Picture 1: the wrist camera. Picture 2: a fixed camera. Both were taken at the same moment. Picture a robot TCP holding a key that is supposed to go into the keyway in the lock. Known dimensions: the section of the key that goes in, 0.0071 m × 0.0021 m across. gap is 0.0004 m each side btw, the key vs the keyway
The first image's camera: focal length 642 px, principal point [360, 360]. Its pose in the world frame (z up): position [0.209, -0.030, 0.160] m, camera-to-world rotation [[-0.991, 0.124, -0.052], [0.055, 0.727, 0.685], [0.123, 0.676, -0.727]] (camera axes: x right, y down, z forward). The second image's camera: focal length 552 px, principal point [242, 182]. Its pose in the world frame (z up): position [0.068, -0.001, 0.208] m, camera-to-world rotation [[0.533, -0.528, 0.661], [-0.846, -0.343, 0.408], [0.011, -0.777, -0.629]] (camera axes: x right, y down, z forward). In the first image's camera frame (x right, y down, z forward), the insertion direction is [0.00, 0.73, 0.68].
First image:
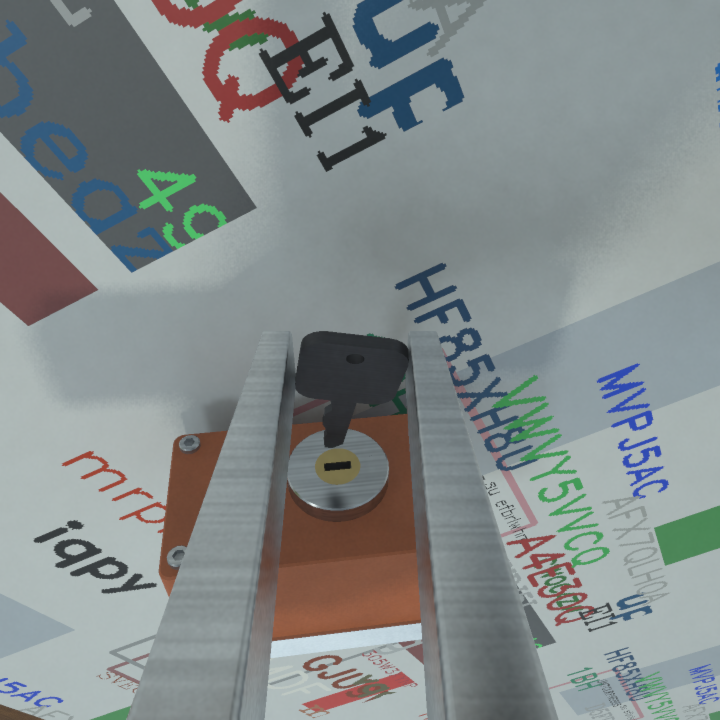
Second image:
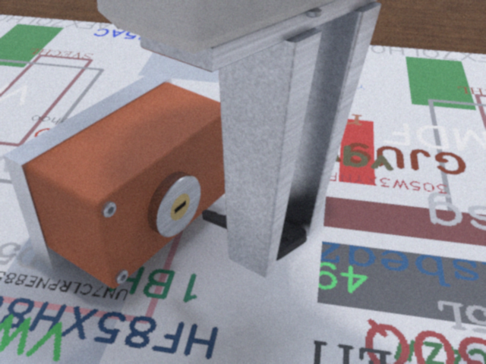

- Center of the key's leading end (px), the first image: [328, 444]
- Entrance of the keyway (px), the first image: [337, 466]
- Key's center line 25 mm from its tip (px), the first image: [341, 399]
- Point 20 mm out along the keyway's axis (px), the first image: [335, 419]
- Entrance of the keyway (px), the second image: [180, 207]
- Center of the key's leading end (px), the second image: [204, 212]
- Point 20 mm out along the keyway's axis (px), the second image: [216, 225]
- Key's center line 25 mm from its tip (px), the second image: [244, 228]
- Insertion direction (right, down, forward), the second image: [-0.82, -0.37, 0.44]
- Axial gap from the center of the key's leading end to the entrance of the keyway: 12 mm
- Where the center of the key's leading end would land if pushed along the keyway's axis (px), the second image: [183, 201]
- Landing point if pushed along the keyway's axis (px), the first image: [330, 470]
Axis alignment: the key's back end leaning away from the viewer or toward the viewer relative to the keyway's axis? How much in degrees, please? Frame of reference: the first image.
15 deg toward
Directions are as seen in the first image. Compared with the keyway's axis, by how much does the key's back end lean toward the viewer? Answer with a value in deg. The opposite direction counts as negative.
15
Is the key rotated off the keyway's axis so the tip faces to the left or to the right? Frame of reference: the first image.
Left
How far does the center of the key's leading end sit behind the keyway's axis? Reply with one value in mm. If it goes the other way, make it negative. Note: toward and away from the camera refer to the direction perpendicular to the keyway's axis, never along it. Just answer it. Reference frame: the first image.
-1
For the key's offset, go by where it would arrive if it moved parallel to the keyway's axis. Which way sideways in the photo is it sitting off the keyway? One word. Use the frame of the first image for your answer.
left
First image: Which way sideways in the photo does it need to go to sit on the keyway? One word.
right
